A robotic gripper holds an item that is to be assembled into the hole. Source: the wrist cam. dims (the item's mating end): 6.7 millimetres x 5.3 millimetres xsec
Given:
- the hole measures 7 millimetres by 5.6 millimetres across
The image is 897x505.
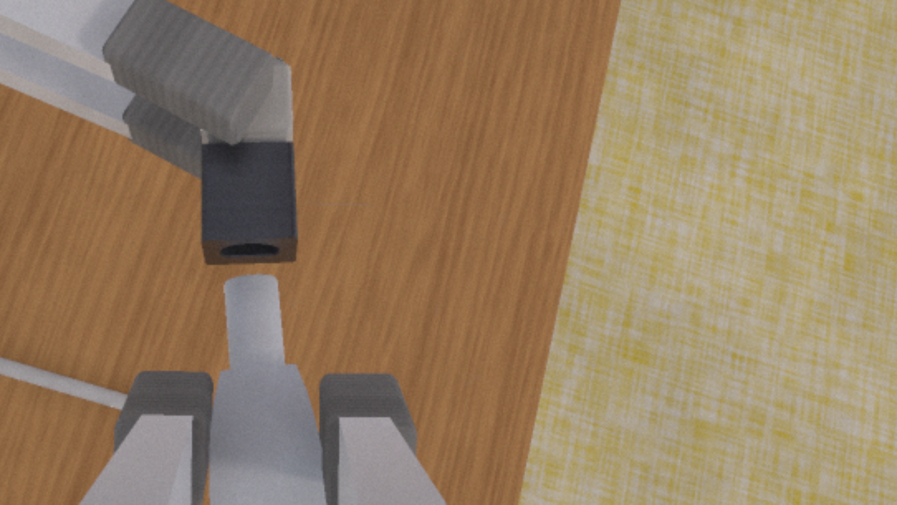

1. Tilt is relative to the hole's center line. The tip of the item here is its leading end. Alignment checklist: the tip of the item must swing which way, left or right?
right
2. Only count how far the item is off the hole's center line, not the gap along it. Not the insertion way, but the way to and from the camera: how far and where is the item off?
6.6 mm too far from the camera
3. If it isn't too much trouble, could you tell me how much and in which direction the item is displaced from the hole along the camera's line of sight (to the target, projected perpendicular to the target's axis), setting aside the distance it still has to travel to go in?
6.6 mm away from the camera
